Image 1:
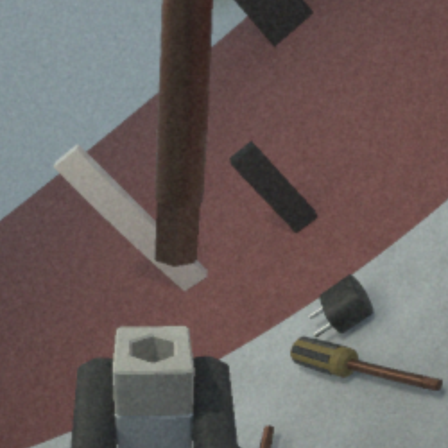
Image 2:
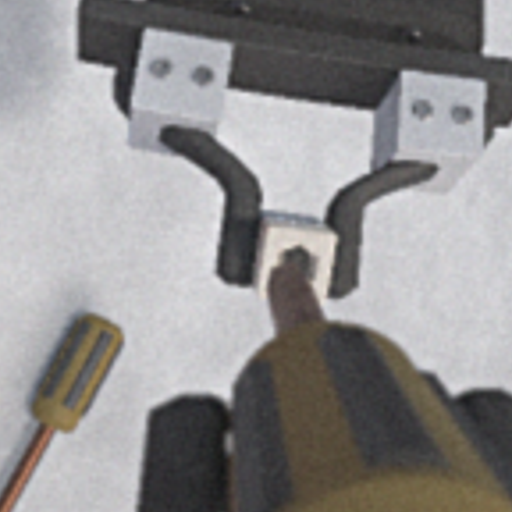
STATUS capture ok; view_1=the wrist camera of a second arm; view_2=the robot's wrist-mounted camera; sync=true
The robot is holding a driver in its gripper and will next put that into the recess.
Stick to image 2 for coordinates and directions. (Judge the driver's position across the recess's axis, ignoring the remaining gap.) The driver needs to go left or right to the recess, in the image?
Right
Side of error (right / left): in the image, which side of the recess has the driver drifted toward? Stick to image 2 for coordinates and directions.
Left
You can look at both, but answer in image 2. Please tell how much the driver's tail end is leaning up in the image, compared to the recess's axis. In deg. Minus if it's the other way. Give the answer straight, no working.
0
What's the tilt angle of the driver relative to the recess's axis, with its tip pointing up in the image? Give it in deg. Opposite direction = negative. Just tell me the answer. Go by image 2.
0
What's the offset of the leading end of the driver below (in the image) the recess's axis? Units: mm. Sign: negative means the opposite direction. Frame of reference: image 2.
-0.5
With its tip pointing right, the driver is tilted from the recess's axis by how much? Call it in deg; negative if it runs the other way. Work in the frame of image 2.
3
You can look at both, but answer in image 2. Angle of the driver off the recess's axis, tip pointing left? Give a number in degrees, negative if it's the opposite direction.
-3
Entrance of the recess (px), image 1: x=153, y=347
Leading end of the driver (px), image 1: x=175, y=258
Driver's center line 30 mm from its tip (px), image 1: x=185, y=64
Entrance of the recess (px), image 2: x=296, y=266
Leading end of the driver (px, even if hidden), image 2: x=286, y=281
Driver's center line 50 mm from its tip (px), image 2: x=311, y=359
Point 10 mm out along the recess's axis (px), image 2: x=303, y=276
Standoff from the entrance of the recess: 17.1 mm
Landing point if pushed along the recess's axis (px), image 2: x=275, y=263
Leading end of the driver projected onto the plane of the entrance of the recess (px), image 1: x=175, y=346
